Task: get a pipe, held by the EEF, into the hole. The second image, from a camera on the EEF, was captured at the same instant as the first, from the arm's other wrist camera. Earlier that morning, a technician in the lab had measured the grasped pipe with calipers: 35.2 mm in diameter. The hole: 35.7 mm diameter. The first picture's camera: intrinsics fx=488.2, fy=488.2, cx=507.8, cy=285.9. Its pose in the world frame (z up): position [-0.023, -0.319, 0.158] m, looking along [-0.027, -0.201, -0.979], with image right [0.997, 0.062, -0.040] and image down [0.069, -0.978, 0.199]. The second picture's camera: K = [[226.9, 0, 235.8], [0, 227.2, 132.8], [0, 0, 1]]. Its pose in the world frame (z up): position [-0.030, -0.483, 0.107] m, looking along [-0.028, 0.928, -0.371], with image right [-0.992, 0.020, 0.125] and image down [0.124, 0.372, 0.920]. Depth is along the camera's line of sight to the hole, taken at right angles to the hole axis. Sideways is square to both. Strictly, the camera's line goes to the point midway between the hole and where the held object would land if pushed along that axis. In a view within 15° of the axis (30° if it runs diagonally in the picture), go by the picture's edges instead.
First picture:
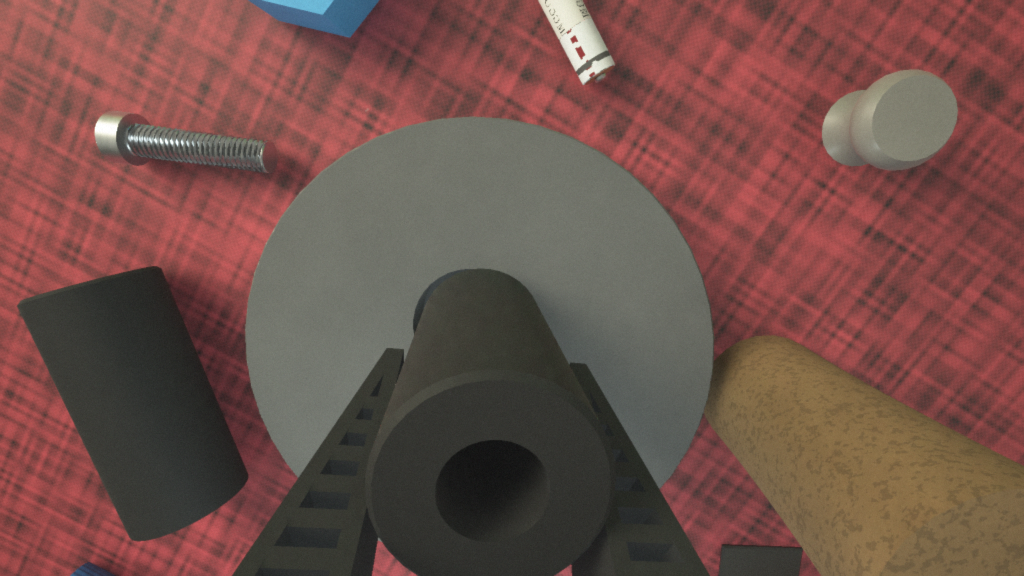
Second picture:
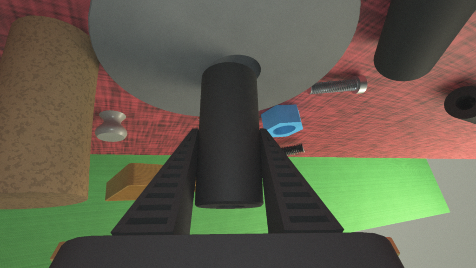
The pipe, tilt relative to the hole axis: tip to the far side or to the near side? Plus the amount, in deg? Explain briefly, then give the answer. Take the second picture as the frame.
If it were straight, the pipe would be seen about 55° from end-on
It's seen about 55° from end-on
Its back end leans 55 - 55 = 0°
So: 0°

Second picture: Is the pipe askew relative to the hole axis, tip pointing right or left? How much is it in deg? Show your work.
Tip at (229, 80)
50 mm back along its center line: (229, 155)
If it were straight, that would be at (239, 154)
The difference has a component of 10.2 px left
At about 1.79 px/mm, that's 10.2 / 1.79 = 5.7 mm
Its back end leans asin(5.7 / 50) = 7° that way, so its tip points right
So: 7° right

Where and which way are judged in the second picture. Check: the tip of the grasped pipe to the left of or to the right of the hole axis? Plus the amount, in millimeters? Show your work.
Tip at (229, 80), hole at (233, 74)
Gap along the axis ≈ 3.6 mm
Pushed straight in, it lands at (228, 75)
Its miss has a component of 5.0 px left
Scale that way ≈ 1.55 px/mm
Offset = 5.0 / 1.55 = 3.2 mm
So: 3.2 mm left

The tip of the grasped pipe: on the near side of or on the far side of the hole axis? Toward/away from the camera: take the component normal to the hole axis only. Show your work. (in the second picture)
The second picture: tip at (229, 80), hole at (233, 74)
The first picture: tip at (481, 327), hole at (471, 327)
Let g be the gap along the axis, d the offset away from the second picture's camera, and s the offset to the right in the second picture
s ≈ -3.3 mm
In the second picture it looks 3.5 mm out along the axis: 0.81 g + 0.59 d + 0.01 s = 3.5
In the first picture it looks -0.9 mm out along the axis: 0.3 g - 0.89 d + 0.34 s = -0.9
Solving: g = 3.6 mm, d = 1.0 mm
So: Far side
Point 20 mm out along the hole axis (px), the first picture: (463, 348)
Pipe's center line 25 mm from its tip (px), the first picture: (483, 358)
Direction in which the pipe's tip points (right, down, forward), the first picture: [-0.07, -0.21, 0.97]
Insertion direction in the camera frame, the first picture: [0.04, -0.20, 0.98]
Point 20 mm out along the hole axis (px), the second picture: (237, 101)
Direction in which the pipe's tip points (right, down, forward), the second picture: [-0.01, -0.93, 0.38]
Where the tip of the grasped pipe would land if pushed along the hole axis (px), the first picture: (482, 324)

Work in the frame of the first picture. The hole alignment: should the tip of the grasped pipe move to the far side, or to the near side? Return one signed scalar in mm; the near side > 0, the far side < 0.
-2.0

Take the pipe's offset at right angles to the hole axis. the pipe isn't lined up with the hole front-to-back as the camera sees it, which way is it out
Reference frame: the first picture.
forward, toward the camera
